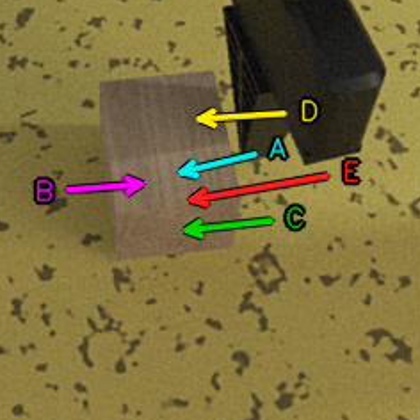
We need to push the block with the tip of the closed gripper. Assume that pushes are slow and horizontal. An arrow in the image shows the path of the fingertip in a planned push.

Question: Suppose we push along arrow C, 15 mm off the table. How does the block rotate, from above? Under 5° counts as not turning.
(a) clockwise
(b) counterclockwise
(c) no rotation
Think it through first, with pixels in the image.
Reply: The push goes from [270, 220] to [186, 230].
In the image, it goes mostly left.
The center of mass is at [165, 164]. Projected to the push's height, it's at [165, 174].
The push's line passes below the center of mass.
Pushing left, below the center of mass, turns it clockwise.
Answer: a
